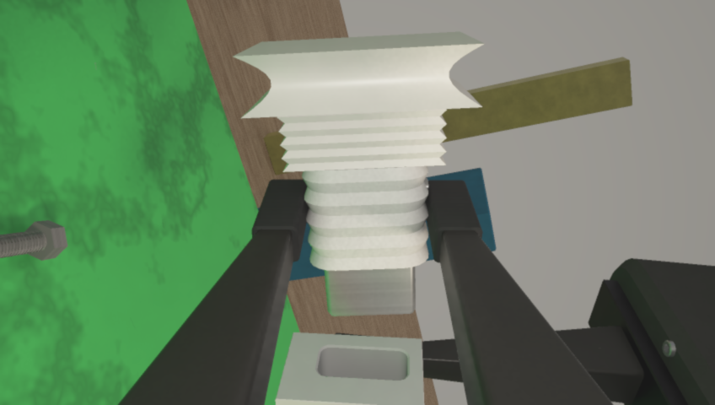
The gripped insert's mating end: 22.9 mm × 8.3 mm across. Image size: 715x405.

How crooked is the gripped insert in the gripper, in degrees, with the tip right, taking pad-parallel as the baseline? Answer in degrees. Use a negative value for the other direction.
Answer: 3
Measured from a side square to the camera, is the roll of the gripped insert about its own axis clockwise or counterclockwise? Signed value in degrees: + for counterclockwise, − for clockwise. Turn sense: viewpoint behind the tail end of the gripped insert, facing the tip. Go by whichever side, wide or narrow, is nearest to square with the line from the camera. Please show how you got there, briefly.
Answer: Across its tip, its midline runs from (330, 307) to (412, 305)
Square to the camera, that would run from (330, 308) to (412, 304)
So it's rolled about 1° clockwise
Answer: -1
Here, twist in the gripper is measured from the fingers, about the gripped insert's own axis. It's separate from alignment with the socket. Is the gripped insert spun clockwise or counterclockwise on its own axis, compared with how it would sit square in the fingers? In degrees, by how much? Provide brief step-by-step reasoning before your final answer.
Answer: Across its tip, its midline runs from (330, 307) to (412, 305)
Square in the fingers, that would run from (330, 307) to (412, 305)
So it's rolled about 0°
Answer: 0°
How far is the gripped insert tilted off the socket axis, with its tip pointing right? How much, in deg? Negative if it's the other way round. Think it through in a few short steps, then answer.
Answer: Tip at (371, 306)
50 mm back along its center line: (362, 120)
If it were straight, that would be at (373, 128)
The difference has a component of 11.0 px left
At about 4.45 px/mm, that's 11.0 / 4.45 = 2.5 mm
Its tail end leans asin(2.5 / 50) = 3° that way, so its tip points right
Answer: 3
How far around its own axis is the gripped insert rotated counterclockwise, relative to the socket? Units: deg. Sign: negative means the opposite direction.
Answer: 3
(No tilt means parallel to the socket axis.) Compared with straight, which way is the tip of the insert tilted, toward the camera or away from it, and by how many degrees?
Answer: Toward the camera, 7°
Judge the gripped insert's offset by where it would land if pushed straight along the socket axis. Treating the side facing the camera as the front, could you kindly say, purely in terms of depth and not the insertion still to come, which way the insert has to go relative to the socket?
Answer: Toward the back
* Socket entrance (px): (363, 361)
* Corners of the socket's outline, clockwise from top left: (321, 345), (407, 350), (407, 379), (316, 374)
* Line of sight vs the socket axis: 45°
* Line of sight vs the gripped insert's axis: 57°
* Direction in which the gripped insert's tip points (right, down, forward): [0.05, 0.93, 0.37]
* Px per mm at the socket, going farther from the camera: 2.5
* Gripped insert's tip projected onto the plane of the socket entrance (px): (371, 372)
